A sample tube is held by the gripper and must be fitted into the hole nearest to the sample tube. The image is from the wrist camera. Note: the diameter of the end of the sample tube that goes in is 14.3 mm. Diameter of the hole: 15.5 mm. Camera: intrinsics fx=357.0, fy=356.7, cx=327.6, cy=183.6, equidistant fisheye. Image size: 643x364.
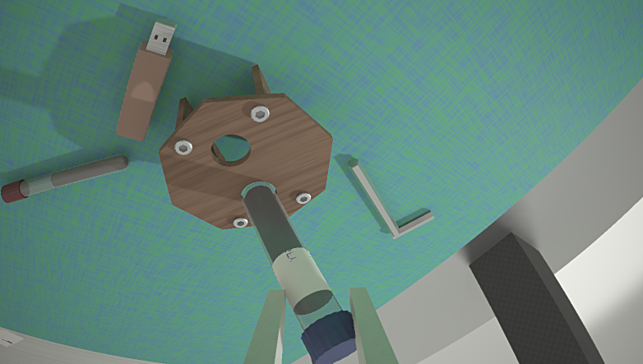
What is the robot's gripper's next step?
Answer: Swing the sample tube's back end 12° to the left, pivoting on its leading end. Shift the sample tube 0.8 mm to the right and 2.2 mm away from the viewer. Then guide it straight in.

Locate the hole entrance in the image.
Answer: (259, 195)

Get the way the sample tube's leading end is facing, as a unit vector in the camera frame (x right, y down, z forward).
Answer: [-0.45, -0.63, 0.63]

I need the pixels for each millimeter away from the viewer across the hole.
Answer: 1.6

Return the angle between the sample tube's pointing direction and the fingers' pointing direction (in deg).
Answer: 37

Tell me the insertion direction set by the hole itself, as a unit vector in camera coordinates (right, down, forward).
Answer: [-0.25, -0.69, 0.68]

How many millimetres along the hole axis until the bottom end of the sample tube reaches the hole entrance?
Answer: 1.5 mm

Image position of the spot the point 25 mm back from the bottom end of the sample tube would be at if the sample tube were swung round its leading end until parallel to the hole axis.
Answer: (264, 241)

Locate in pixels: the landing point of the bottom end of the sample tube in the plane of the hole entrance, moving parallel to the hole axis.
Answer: (256, 191)

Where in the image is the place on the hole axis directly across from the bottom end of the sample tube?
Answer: (259, 197)

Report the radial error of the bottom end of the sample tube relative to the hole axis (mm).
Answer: 2.4
